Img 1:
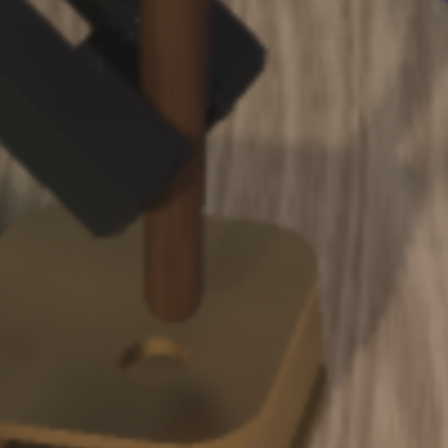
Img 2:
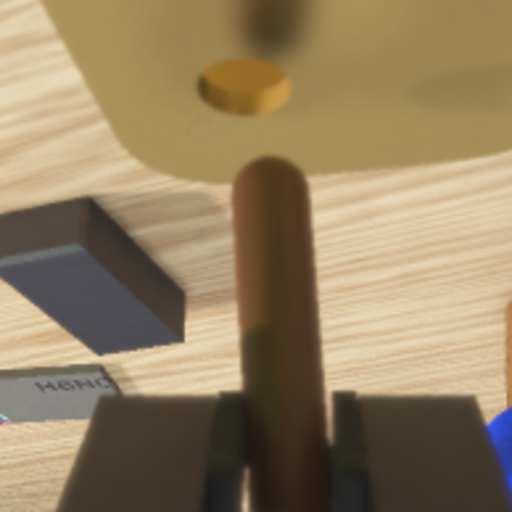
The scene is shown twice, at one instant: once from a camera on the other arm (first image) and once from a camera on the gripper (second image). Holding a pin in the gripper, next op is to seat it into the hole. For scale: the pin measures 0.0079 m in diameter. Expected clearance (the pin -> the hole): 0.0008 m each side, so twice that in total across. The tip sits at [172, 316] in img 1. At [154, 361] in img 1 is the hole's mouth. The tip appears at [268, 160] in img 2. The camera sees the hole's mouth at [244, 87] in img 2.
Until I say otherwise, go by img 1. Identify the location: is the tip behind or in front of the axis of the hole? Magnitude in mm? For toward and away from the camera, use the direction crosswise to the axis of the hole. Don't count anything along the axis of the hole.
Behind, 0.6 mm
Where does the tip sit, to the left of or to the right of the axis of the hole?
Right
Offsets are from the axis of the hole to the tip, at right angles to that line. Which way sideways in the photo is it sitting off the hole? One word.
right
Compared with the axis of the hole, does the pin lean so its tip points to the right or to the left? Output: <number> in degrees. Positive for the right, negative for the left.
-7
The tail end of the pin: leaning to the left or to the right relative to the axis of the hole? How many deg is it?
Right, 7°
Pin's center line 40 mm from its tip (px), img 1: [175, 56]
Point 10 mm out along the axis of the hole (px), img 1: [144, 304]
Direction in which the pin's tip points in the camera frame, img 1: [-0.09, 0.69, 0.72]
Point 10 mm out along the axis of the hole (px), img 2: [242, 172]
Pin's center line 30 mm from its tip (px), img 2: [287, 452]
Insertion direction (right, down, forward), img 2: [0.00, -0.92, 0.40]
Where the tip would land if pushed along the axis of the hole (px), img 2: [268, 103]
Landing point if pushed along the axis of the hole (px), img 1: [179, 354]
